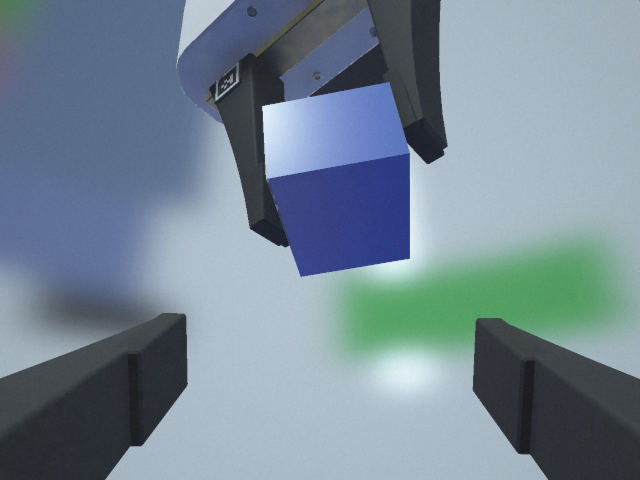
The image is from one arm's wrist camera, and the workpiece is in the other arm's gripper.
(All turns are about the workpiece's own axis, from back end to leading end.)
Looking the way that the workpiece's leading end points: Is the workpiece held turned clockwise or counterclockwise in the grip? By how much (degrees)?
31° counterclockwise

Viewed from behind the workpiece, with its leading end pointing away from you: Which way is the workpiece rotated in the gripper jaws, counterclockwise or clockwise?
Counterclockwise

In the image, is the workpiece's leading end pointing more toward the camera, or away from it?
Toward
